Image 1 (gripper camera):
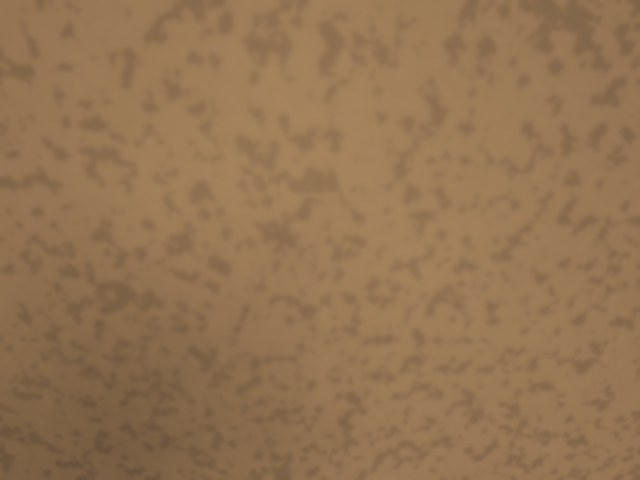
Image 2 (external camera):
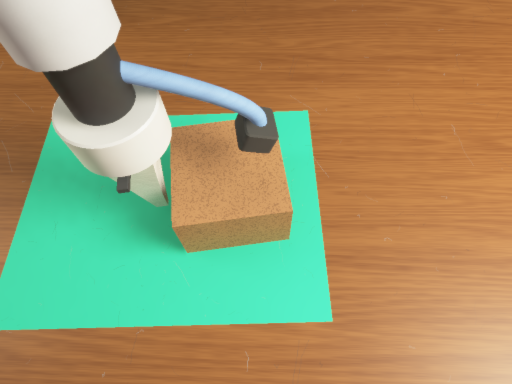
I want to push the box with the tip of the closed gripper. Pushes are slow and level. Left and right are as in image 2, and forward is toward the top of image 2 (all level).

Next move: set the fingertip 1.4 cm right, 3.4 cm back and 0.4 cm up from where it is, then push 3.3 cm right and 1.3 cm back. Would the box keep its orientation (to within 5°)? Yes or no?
No
